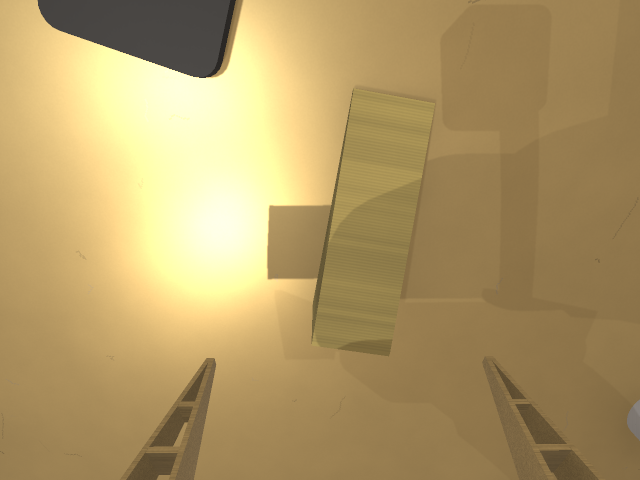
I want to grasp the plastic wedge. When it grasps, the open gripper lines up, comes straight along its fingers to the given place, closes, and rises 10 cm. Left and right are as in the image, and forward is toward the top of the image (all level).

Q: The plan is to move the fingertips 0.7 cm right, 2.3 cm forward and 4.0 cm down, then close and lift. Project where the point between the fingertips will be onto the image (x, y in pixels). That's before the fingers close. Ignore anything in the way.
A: (361, 256)

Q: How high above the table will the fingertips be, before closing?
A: 1.4 cm

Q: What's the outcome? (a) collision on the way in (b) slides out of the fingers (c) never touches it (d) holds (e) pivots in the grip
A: d

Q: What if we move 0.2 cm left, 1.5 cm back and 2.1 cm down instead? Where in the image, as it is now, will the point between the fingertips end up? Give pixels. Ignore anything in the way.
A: (340, 356)

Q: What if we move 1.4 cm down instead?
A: (346, 337)

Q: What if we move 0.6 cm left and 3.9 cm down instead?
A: (329, 303)

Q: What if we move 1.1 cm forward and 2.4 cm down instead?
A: (345, 300)
